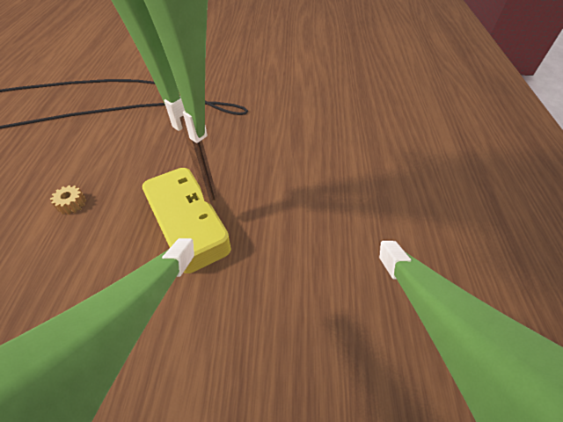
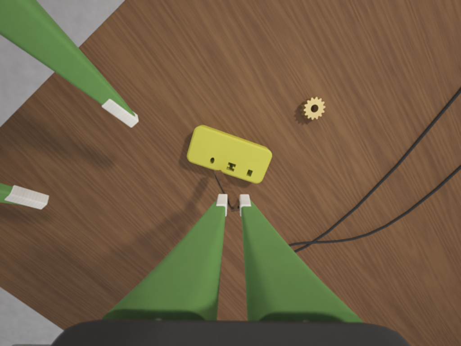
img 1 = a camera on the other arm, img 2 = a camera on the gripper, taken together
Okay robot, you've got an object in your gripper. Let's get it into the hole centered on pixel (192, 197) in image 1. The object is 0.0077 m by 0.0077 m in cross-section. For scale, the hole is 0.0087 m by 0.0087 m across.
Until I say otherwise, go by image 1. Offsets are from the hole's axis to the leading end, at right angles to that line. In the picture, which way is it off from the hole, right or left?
right
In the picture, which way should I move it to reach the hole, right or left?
left
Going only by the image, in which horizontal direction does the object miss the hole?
Rightward
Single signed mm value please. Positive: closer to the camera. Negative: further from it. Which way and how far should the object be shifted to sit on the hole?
-9.4
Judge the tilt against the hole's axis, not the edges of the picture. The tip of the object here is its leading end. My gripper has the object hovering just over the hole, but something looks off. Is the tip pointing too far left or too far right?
Too far right.
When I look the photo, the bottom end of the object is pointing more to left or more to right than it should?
right
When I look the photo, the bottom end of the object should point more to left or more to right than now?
left
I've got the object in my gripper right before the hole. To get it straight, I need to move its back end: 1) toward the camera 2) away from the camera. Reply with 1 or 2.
1
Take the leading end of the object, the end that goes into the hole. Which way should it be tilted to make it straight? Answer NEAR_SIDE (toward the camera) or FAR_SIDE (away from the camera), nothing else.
FAR_SIDE
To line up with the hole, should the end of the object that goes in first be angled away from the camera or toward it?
away
